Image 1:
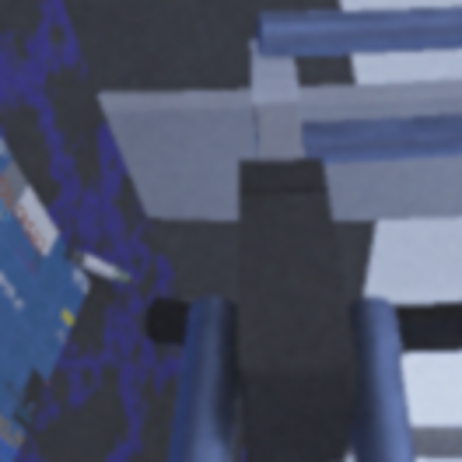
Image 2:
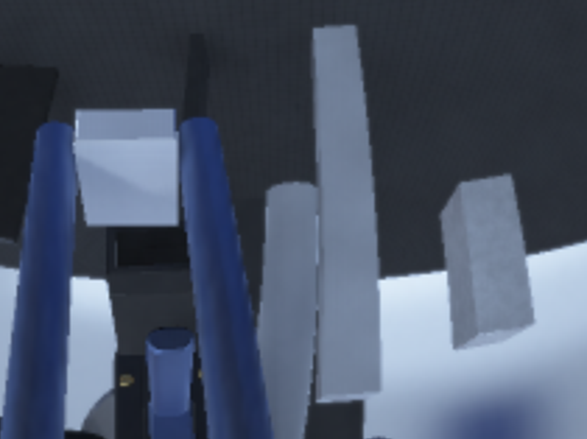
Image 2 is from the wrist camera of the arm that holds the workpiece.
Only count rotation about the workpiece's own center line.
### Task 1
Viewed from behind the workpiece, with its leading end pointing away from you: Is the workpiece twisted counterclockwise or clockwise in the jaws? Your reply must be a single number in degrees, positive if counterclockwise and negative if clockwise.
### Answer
-3
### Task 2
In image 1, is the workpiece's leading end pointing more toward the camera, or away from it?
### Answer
Toward
